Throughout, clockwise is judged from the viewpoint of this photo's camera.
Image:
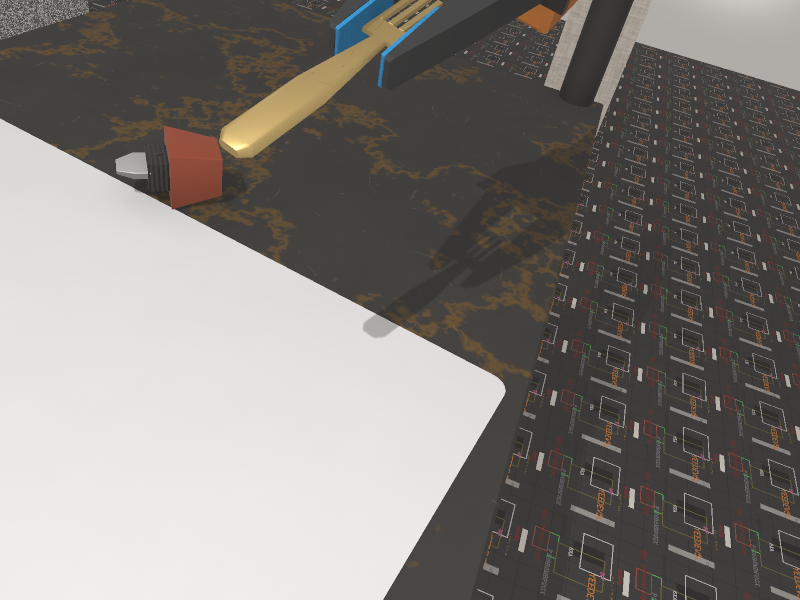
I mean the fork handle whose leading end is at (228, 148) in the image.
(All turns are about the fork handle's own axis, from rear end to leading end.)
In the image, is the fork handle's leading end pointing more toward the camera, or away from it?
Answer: toward
